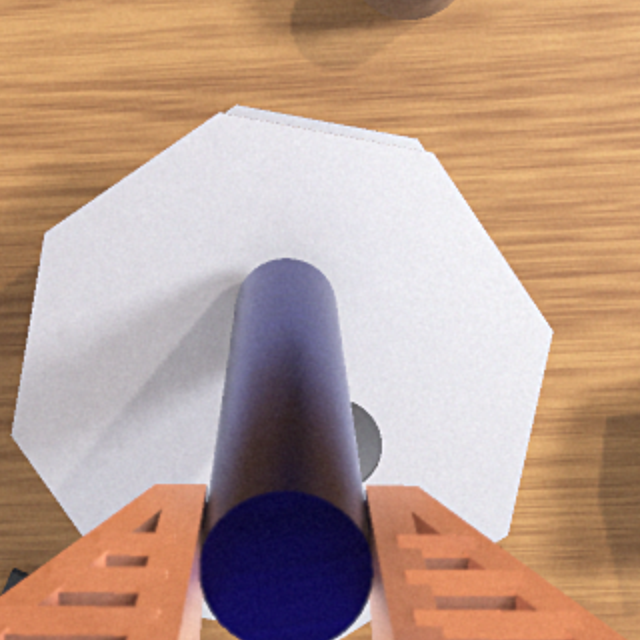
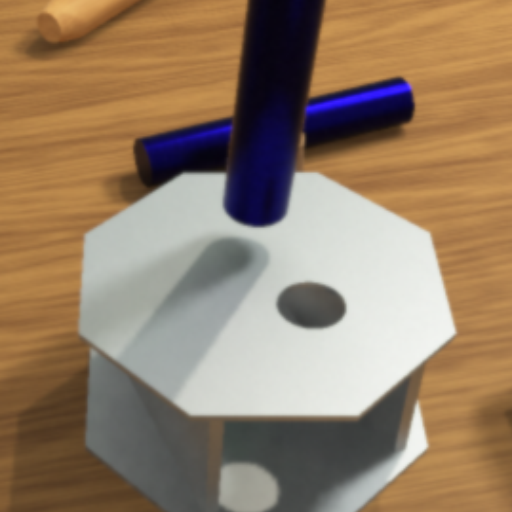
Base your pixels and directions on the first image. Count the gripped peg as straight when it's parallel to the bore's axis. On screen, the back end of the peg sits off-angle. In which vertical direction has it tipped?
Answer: Down
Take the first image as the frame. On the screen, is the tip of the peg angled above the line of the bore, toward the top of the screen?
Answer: Yes
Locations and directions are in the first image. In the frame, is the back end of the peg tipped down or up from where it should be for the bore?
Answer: down
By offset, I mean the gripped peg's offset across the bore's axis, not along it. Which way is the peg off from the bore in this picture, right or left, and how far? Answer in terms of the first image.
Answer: Left, 6.7 mm
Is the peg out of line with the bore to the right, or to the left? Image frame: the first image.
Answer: left
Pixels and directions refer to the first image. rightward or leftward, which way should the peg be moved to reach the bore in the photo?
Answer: rightward
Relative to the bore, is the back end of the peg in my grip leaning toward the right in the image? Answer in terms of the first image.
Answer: Yes
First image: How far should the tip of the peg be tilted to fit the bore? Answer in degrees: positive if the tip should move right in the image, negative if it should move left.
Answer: +2°
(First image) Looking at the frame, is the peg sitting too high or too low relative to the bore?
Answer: Too high
